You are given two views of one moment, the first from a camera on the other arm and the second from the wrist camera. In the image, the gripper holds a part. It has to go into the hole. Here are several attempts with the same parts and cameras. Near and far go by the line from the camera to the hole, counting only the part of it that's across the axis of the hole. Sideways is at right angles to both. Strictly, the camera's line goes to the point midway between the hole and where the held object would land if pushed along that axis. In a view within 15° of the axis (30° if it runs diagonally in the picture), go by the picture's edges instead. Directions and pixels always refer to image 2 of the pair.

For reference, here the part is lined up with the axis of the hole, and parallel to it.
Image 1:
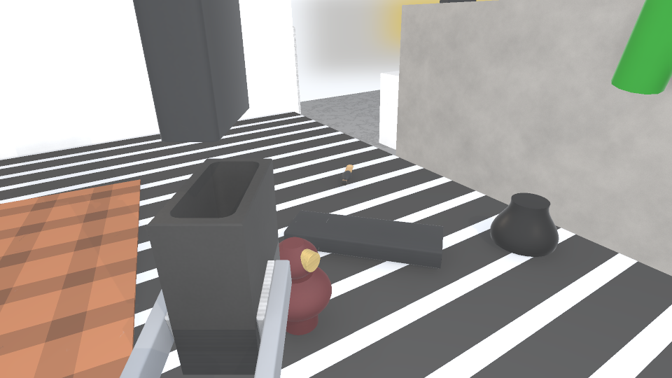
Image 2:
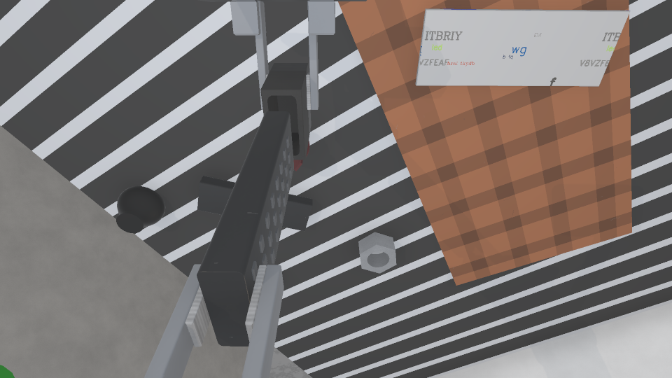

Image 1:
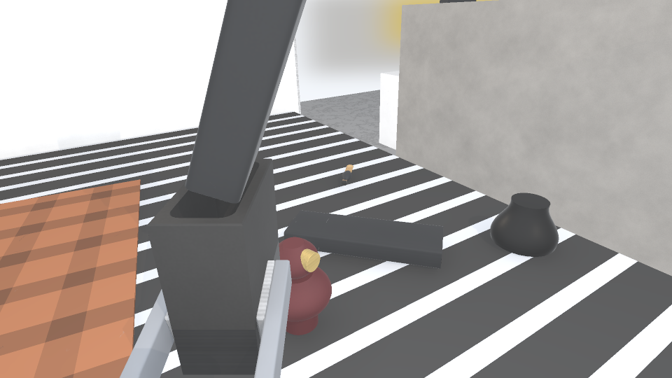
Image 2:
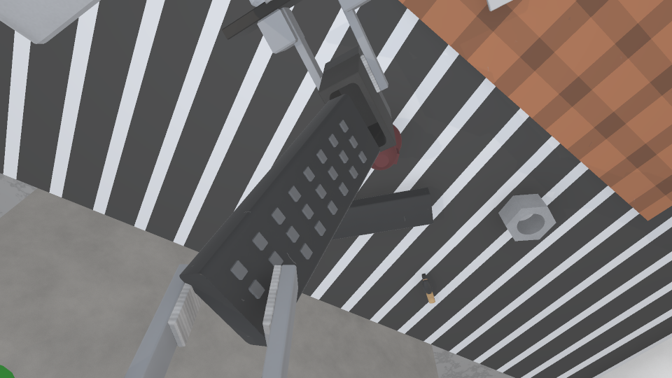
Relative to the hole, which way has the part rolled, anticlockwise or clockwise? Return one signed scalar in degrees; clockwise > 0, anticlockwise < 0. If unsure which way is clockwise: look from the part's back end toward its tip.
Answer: -3

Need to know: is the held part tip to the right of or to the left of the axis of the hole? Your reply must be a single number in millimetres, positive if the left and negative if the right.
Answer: 2

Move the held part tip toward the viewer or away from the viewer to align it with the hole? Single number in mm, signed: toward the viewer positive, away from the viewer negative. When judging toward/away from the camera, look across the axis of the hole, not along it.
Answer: 1

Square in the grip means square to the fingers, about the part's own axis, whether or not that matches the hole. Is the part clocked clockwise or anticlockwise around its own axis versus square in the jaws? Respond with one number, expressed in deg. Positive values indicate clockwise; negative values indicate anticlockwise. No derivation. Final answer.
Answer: -33

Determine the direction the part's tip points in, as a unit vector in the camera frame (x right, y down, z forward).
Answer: [0.39, -0.63, 0.67]

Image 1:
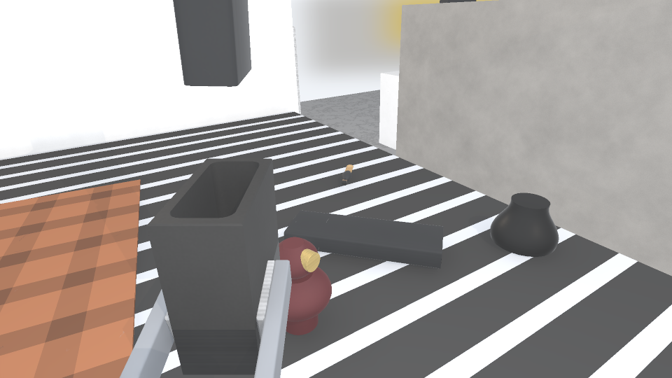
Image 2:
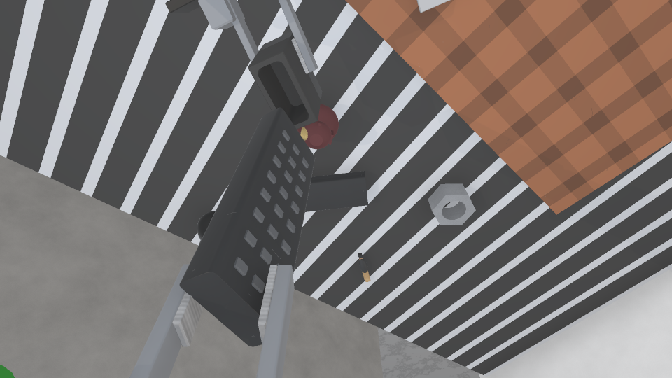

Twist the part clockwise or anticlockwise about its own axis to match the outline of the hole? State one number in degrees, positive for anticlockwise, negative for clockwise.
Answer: -6

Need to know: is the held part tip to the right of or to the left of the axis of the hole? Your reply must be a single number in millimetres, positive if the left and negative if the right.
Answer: -10

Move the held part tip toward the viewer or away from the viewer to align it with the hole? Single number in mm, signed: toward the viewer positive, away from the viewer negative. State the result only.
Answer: 11

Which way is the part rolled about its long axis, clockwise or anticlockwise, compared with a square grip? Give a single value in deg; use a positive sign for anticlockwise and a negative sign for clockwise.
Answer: 29

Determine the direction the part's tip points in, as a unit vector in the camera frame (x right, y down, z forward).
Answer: [0.05, -0.59, 0.81]

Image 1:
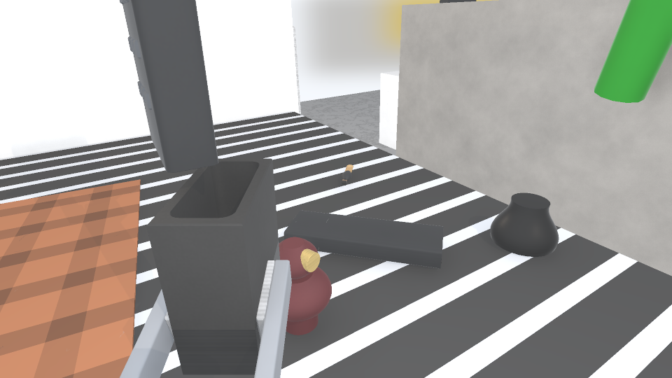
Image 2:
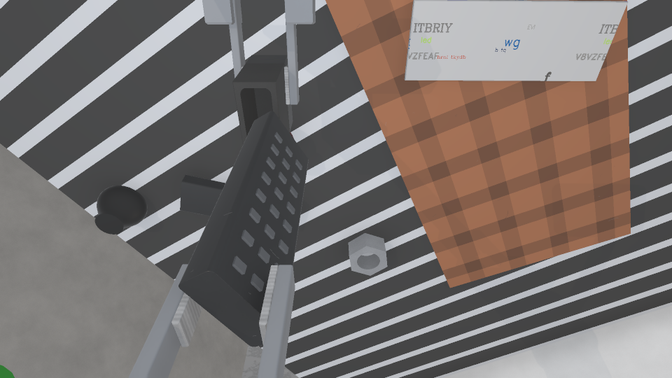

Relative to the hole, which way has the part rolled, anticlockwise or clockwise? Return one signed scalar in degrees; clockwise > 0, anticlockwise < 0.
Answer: -30

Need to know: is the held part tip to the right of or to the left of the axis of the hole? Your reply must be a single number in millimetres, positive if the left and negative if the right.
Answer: -15

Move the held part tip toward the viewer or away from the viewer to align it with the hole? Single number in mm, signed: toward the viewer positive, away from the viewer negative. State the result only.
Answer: 2

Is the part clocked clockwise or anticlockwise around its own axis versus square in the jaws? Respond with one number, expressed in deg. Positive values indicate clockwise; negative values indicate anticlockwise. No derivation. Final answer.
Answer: -30

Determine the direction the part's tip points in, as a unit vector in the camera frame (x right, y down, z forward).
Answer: [0.01, -0.57, 0.82]
